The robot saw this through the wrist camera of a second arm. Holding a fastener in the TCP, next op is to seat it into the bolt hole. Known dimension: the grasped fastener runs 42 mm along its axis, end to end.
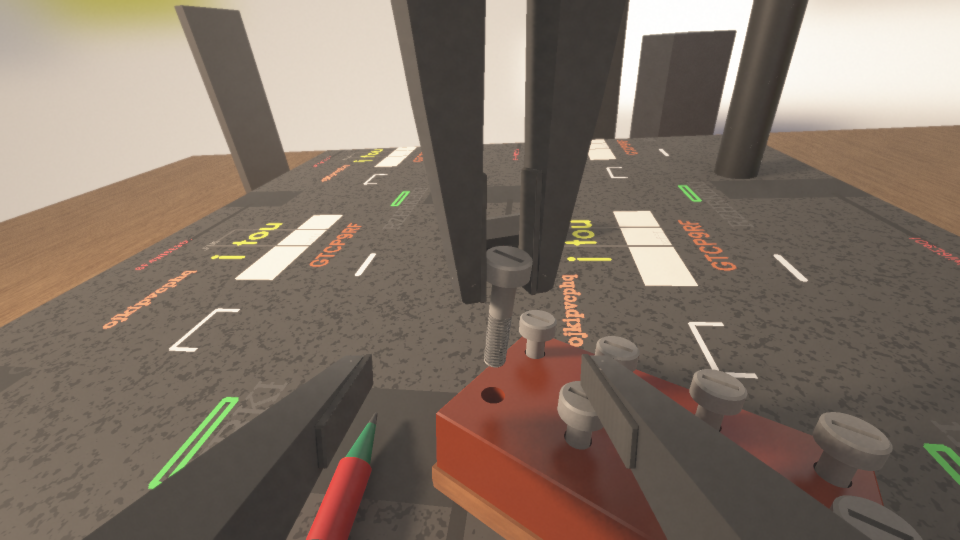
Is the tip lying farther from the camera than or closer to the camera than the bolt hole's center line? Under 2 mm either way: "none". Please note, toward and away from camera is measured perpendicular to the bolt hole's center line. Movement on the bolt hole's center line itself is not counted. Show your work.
Tip at (494, 360), bolt hole at (492, 394)
Gap along the axis ≈ 14.8 mm
Pushed straight in, it lands at (492, 393)
Its miss has a component of 1.6 px farther from the camera
Scale that way ≈ 1.87 px/mm
Offset = 1.6 / 1.87 = 0.9 mm
Answer: none
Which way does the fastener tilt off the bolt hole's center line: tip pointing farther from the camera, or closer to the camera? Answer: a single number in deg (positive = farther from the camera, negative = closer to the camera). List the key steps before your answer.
Tip at (494, 360)
30 mm back along its center line: (503, 289)
If it were straight, that would be at (498, 284)
The difference has a component of 4.4 px closer to the camera
At about 1.35 px/mm, that's 4.4 / 1.35 = 3.3 mm
Its rear end leans asin(3.3 / 30) = 6° that way, so its tip points farther from the camera
Answer: 6
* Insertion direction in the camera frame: [-0.02, 0.92, 0.38]
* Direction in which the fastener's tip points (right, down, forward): [-0.08, 0.87, 0.49]
